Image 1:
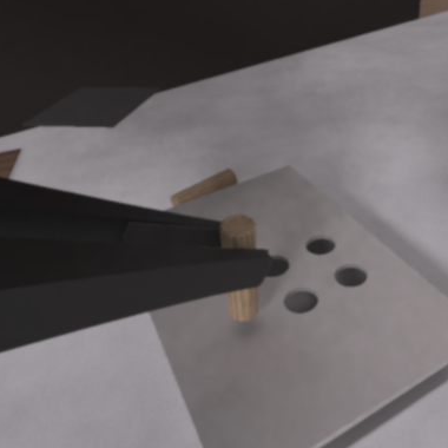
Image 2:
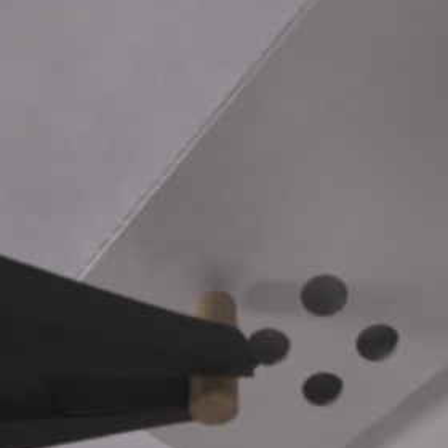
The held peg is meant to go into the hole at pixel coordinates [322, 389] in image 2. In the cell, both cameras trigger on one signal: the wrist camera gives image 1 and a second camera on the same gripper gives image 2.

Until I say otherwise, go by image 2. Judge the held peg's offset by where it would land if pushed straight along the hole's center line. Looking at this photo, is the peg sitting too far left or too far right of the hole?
It's sitting too far left.
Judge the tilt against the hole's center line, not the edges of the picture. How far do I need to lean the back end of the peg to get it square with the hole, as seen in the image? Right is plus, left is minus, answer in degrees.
-2°
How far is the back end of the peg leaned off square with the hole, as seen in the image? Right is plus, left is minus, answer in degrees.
2°
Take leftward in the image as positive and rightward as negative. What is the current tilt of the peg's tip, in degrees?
2°
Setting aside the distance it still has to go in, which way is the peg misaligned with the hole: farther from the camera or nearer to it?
Nearer
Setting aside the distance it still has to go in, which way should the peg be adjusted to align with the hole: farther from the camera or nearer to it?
Farther
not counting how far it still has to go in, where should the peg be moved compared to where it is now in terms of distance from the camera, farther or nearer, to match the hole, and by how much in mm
farther, 27.8 mm
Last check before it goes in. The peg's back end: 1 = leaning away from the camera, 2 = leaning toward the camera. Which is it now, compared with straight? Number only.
1
